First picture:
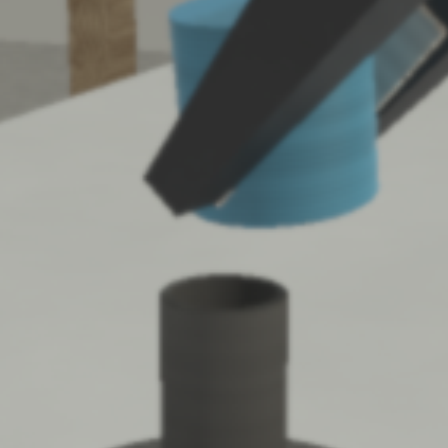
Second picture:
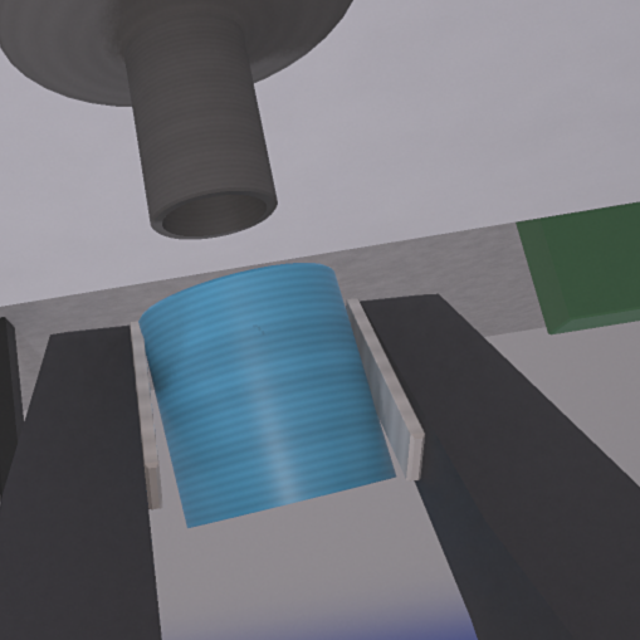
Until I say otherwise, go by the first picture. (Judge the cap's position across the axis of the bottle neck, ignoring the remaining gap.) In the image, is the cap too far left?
No

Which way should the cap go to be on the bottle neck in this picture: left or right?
left

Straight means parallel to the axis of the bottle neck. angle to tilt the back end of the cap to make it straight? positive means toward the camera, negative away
-3°

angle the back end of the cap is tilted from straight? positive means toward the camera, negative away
+3°

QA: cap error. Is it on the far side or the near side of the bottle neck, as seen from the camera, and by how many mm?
Near side, 3 mm

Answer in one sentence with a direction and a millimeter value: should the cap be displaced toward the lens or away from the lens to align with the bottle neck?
It should be displaced 3 mm away from the lens.

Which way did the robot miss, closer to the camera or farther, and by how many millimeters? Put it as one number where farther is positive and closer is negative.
-3 mm

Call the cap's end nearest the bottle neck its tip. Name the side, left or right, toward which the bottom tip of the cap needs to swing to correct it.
left

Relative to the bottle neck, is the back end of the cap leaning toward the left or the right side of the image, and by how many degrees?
Toward the left side, 5 degrees

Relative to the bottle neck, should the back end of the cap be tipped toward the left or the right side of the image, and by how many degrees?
Toward the right side, 5 degrees
